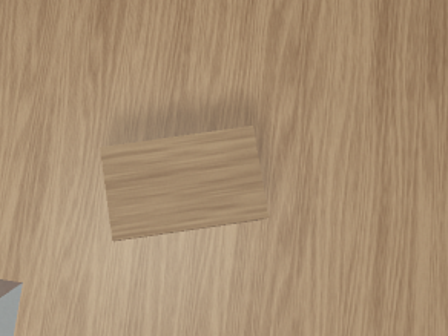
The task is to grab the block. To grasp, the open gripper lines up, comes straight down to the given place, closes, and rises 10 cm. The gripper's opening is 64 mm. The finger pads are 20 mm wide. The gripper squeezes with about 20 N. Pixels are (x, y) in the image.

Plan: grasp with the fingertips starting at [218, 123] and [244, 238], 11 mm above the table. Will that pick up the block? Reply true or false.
true
